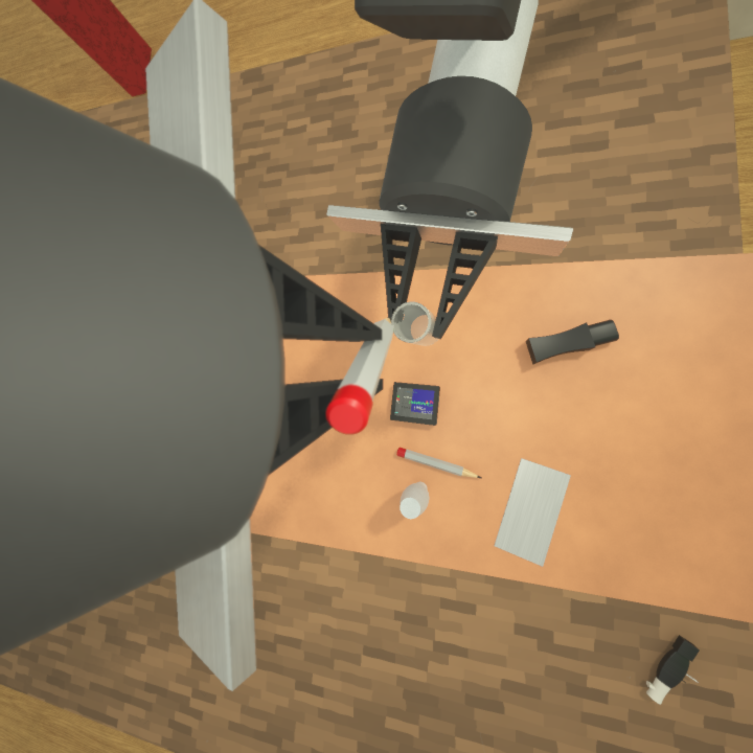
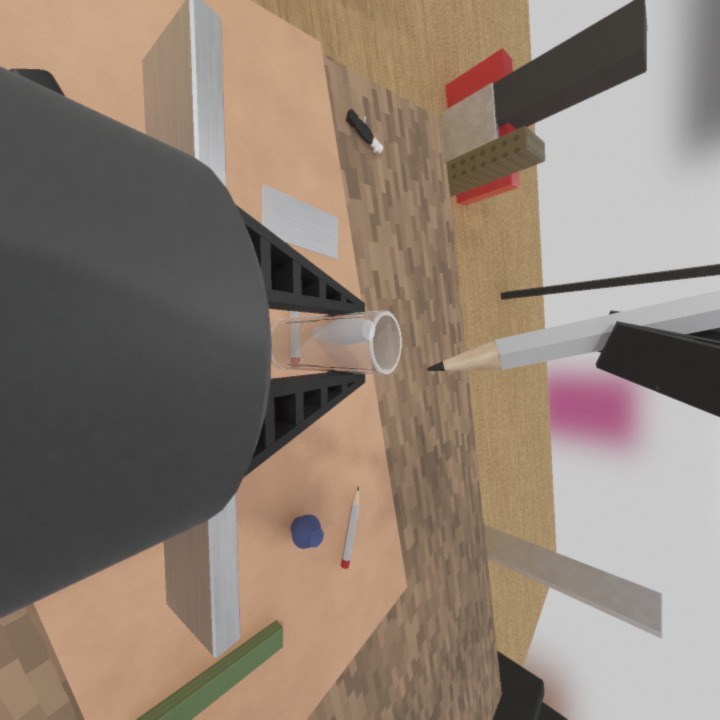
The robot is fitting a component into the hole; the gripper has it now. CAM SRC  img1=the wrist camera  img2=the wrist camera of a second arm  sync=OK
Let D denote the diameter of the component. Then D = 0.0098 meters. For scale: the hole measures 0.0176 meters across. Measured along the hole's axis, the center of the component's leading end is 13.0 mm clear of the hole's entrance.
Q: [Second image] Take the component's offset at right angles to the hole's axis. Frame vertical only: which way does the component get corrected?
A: Toward the top
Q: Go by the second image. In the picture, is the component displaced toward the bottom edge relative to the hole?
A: Yes
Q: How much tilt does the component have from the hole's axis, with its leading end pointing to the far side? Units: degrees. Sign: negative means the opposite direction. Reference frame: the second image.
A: -19
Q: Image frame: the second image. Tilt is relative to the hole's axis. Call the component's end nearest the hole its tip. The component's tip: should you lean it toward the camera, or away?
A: away
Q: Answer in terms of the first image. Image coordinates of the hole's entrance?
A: (410, 322)
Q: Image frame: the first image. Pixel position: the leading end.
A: (388, 318)
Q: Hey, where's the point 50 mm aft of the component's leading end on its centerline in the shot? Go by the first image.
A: (372, 356)
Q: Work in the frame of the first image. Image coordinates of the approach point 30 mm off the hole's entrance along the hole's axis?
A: (395, 314)
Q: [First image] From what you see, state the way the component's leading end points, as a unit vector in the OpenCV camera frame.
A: [0.14, -0.42, 0.90]
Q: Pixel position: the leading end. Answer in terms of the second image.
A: (427, 369)
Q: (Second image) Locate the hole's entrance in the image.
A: (387, 342)
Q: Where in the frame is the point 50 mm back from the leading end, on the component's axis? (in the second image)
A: (622, 328)
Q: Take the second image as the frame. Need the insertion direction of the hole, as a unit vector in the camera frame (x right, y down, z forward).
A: [-0.83, -0.02, 0.56]
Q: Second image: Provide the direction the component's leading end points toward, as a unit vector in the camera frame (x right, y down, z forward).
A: [-0.94, 0.22, 0.26]
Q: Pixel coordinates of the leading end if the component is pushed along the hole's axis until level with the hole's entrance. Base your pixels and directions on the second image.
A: (388, 367)
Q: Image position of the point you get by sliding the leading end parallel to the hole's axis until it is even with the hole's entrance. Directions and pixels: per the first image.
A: (395, 321)
